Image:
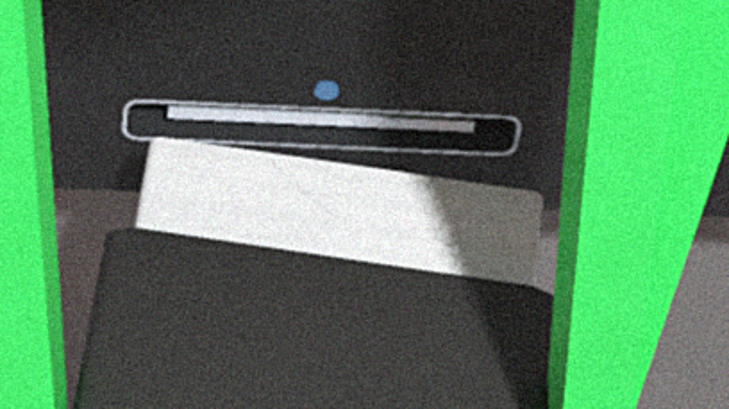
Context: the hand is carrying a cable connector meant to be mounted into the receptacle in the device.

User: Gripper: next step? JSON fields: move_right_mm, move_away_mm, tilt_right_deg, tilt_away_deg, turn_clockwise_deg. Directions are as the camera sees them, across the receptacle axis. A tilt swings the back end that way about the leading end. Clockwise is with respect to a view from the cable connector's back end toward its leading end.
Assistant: {"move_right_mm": -1.8, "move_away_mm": 4.6, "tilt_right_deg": 7, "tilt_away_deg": 1, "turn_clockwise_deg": 0}
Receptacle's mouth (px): [321, 127]
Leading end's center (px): [344, 178]
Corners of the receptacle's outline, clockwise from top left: [128, 101], [518, 118], [512, 153], [125, 136]
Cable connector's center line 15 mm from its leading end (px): [324, 323]
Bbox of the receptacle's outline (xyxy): [125, 101, 518, 153]
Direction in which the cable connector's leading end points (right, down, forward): [0.15, -0.72, 0.68]
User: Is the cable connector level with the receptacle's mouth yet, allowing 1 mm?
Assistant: No
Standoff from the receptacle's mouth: 9.2 mm
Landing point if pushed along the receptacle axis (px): [342, 91]
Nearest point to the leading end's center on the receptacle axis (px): [323, 213]
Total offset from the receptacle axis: 5.0 mm
